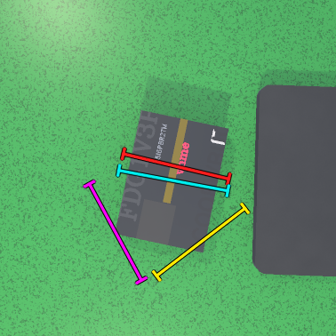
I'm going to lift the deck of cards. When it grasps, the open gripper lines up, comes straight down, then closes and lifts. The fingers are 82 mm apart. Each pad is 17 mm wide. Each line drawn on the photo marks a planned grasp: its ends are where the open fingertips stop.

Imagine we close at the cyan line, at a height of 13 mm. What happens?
It's held firmly, and lifts cleanly.
